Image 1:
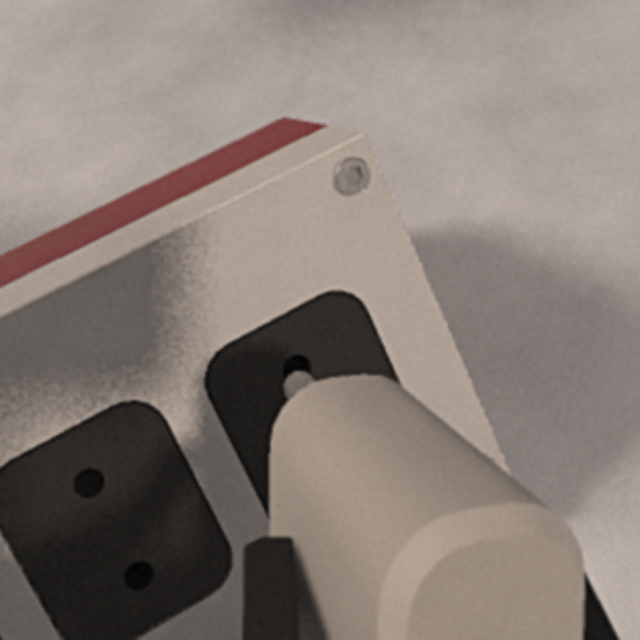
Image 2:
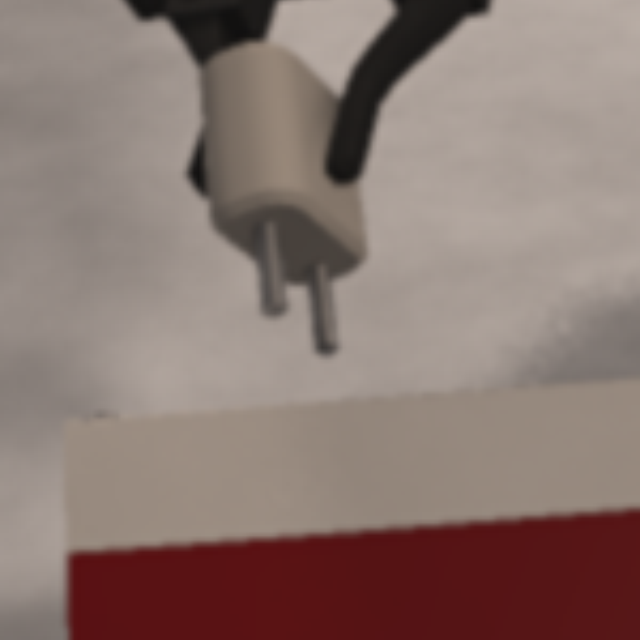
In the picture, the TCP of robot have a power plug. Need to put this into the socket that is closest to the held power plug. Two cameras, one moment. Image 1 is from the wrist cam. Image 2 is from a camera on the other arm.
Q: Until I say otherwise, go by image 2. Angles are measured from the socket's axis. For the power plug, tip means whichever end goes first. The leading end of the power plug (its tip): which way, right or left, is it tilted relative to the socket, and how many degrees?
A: Right, 2°
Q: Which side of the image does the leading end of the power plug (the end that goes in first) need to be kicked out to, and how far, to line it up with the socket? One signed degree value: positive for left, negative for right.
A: 2°
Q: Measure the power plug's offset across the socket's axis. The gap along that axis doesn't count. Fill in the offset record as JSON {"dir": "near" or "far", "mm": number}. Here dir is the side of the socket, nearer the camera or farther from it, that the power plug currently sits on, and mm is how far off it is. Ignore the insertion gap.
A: {"dir": "near", "mm": 11.1}
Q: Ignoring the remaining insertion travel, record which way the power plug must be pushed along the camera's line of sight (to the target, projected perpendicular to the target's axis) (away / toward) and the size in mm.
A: Away, 11.1 mm
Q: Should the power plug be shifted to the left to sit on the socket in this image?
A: Yes
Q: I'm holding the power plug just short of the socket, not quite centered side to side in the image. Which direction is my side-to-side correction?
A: Leftward.
